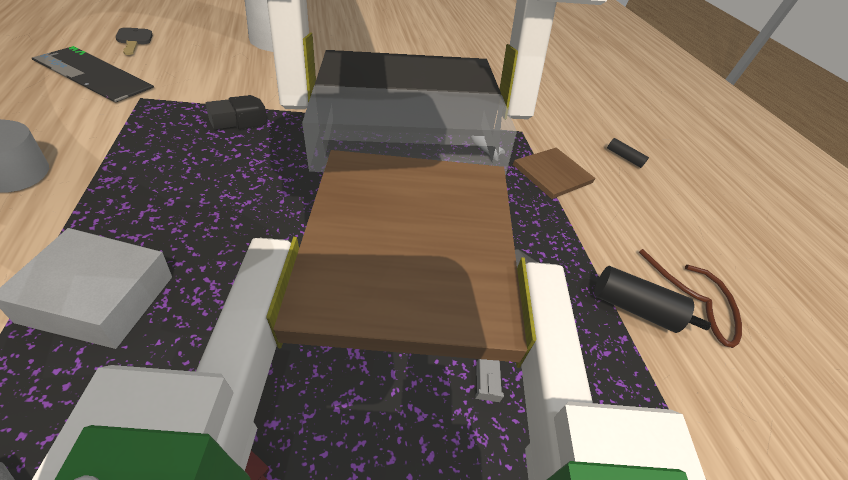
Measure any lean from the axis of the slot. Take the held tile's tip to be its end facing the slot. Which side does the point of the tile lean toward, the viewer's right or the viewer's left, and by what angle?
The viewer's right, 6°
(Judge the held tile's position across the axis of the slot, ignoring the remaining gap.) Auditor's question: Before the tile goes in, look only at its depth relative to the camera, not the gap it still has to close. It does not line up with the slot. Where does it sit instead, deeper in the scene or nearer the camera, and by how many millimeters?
Deeper in the scene, 1.8 mm
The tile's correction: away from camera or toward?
Toward the camera.
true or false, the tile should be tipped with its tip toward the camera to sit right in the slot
false
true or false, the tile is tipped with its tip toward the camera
true
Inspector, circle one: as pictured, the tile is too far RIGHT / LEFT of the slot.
Right
